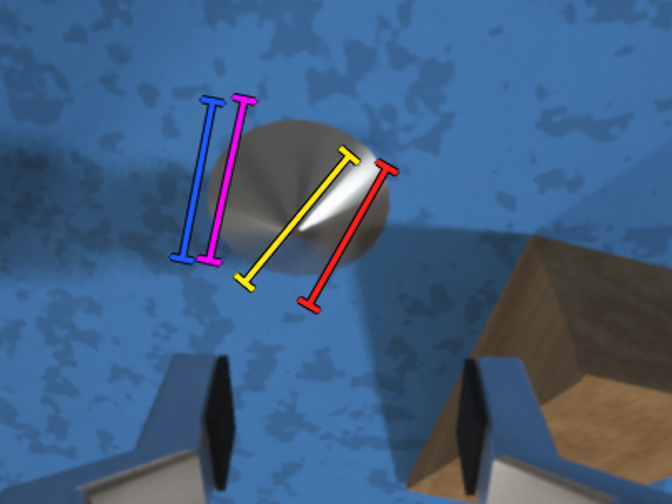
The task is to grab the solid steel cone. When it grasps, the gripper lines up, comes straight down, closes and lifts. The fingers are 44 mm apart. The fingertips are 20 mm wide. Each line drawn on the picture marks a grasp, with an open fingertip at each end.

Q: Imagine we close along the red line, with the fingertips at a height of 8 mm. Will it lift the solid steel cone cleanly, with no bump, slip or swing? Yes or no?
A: No
